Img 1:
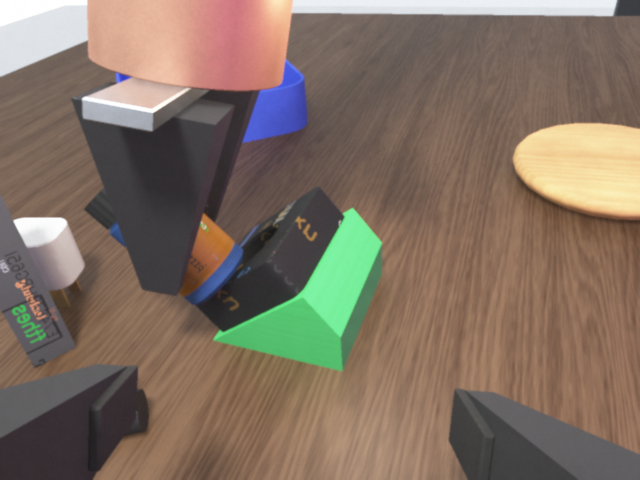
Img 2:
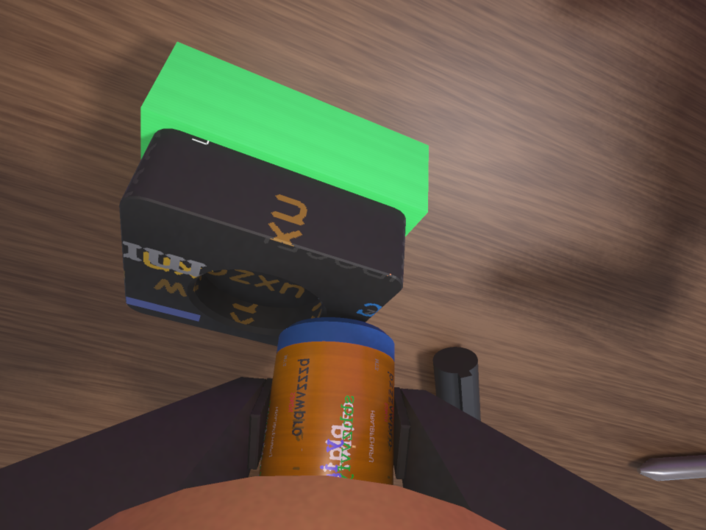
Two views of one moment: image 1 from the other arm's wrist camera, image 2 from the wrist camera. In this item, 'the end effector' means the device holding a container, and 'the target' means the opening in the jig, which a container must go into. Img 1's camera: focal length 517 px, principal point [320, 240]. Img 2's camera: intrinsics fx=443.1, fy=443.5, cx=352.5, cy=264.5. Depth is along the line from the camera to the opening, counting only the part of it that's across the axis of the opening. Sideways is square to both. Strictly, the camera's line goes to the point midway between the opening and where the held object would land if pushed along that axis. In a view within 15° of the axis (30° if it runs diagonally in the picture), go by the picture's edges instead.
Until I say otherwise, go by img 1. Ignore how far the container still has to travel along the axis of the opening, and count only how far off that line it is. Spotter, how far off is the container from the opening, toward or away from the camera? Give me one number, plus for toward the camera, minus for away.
+15.0 mm

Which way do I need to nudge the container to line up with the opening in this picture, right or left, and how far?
Right, 18.7 mm

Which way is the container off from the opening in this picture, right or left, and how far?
Left, 18.7 mm

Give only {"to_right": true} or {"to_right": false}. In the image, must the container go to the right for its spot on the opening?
{"to_right": true}

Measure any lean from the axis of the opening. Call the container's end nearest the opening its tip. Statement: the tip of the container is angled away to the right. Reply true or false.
true

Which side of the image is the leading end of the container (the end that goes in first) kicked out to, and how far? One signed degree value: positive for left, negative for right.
-3.9°
